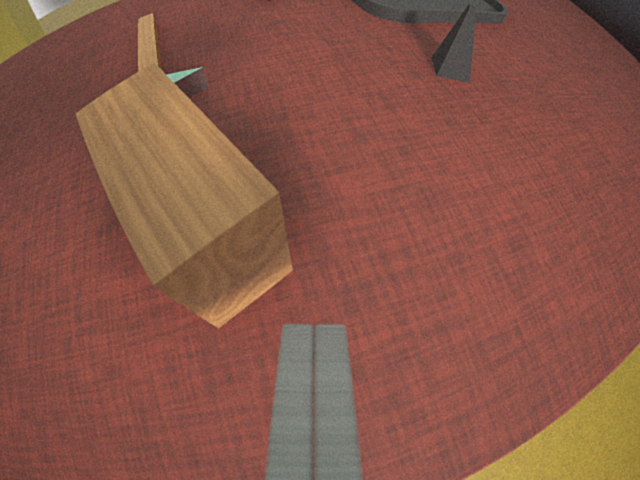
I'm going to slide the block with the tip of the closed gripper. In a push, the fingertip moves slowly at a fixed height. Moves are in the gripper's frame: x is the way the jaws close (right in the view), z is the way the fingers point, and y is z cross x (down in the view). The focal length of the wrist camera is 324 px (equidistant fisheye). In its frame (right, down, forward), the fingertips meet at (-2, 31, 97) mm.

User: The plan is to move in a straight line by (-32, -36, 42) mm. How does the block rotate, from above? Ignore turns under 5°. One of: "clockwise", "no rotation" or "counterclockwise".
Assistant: counterclockwise

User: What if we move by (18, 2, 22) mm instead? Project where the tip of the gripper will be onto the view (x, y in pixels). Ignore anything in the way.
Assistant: (363, 304)

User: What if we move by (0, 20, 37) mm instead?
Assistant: (314, 316)

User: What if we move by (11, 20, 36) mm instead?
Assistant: (340, 318)

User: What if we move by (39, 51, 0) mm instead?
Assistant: (407, 422)
